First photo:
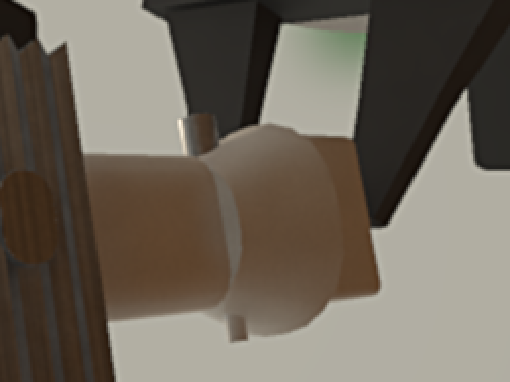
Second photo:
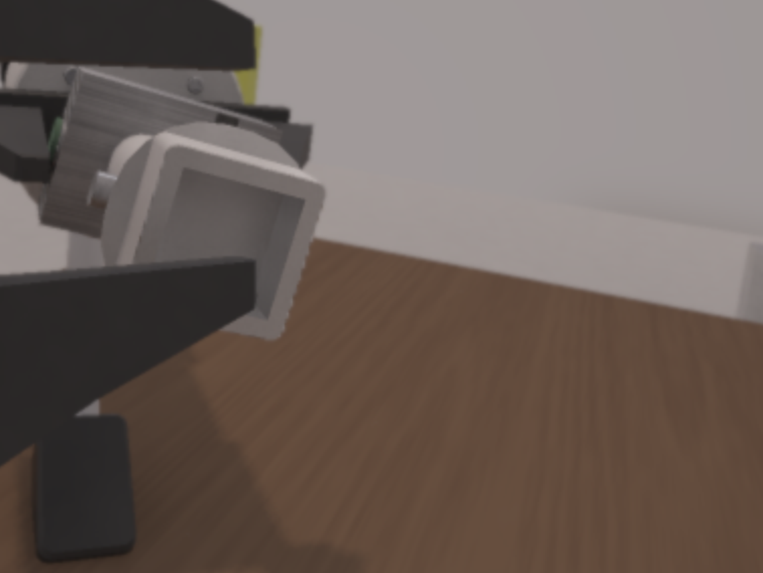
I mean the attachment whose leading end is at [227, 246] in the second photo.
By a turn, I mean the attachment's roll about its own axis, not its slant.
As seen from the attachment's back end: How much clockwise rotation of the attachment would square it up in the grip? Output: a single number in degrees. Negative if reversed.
12
